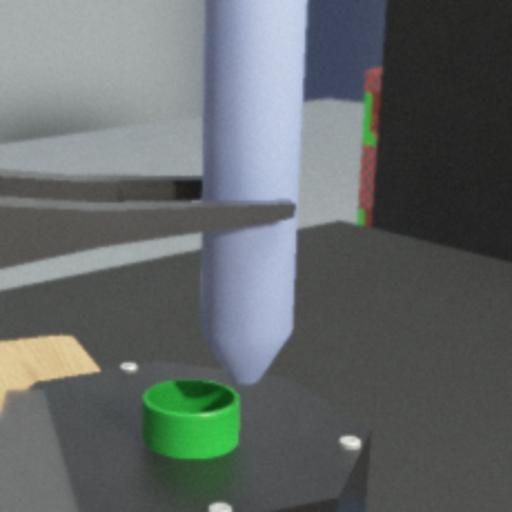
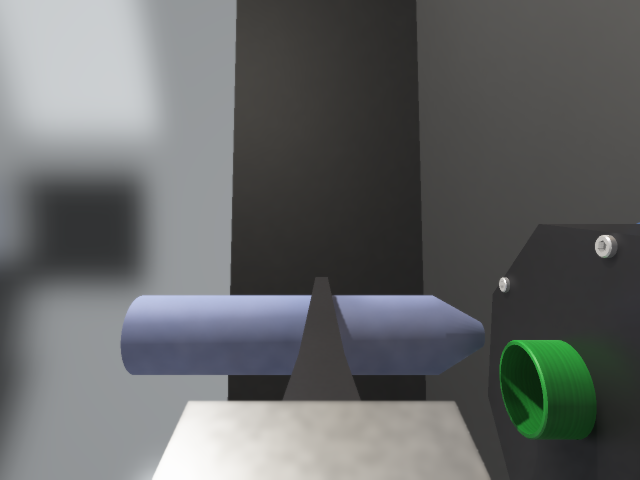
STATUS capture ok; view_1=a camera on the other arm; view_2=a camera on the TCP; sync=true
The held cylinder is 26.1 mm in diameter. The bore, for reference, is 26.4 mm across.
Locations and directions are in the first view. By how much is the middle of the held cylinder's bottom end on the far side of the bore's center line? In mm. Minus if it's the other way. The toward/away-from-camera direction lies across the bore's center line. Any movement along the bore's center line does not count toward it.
-7.1
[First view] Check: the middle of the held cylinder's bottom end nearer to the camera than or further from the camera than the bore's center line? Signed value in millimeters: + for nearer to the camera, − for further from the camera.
7.1
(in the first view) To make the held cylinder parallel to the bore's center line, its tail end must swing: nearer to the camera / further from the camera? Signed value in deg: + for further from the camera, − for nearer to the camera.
0
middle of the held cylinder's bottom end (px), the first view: (244, 378)
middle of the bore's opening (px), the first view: (190, 396)
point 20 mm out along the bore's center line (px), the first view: (191, 334)
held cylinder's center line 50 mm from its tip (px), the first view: (249, 211)
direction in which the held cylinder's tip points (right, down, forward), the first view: [0.04, 0.94, 0.35]
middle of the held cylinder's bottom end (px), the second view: (479, 334)
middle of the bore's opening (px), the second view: (519, 387)
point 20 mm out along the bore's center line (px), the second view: (456, 387)
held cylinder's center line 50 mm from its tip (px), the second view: (332, 334)
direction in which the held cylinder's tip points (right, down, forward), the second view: [1.00, 0.00, 0.00]
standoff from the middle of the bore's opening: 9.0 mm
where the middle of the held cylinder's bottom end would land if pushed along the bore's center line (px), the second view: (506, 334)
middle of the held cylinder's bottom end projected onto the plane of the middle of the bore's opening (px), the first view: (243, 406)
